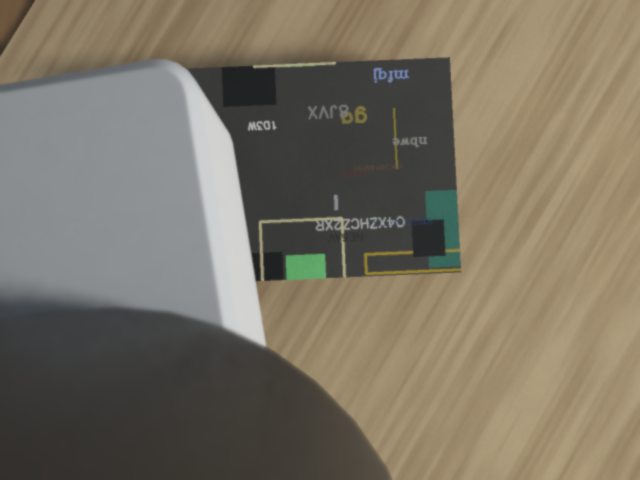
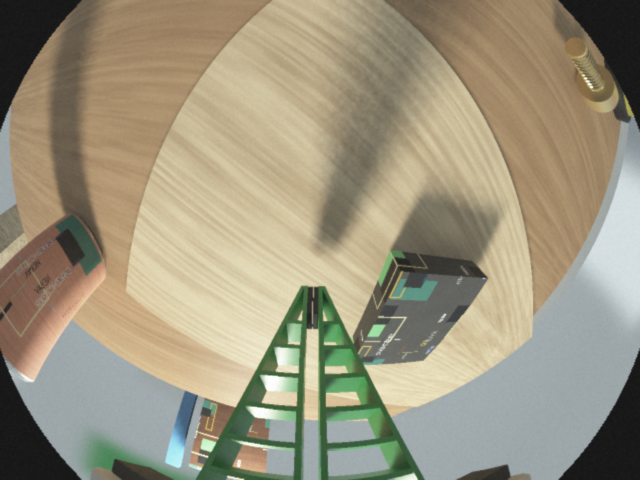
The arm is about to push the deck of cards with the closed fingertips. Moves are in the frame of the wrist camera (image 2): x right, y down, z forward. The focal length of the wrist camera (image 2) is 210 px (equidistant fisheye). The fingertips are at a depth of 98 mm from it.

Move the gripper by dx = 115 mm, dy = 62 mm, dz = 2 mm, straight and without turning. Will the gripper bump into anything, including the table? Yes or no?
No

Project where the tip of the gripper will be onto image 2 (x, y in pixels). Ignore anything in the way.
[477, 363]

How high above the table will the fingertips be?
42 mm

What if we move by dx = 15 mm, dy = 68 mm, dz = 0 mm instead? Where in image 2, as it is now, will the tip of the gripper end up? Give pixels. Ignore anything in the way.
[339, 400]

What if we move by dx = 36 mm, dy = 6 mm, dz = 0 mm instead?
[385, 303]

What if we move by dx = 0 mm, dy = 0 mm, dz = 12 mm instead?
[313, 288]

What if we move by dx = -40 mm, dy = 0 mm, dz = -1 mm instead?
[234, 292]

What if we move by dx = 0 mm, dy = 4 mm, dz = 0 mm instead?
[313, 301]

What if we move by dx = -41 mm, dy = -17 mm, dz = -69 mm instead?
[115, 282]
